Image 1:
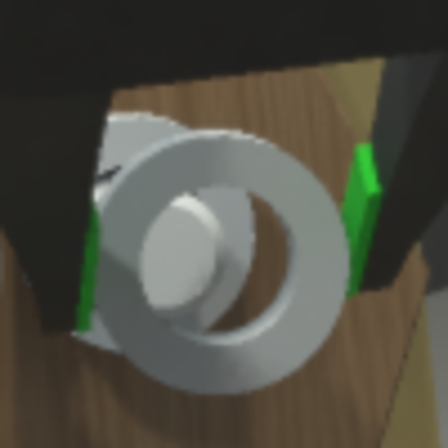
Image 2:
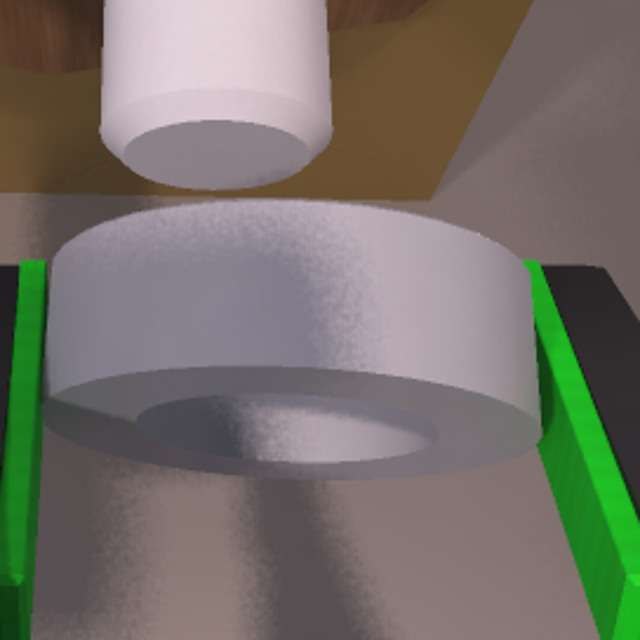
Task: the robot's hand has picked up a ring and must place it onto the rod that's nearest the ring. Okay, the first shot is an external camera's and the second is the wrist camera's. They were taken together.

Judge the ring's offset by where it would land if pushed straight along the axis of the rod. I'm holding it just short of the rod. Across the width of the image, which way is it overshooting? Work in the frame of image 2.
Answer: To the right.

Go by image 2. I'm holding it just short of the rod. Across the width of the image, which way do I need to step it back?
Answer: To the left.

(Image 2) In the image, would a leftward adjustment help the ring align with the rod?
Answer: Yes

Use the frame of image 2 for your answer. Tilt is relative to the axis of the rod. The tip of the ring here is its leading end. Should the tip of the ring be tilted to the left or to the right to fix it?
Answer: The tip should be tilted to the left.

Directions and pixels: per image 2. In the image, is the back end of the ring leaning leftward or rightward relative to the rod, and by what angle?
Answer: Leftward, 2.2°

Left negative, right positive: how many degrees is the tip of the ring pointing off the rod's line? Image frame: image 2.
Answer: 2.2°
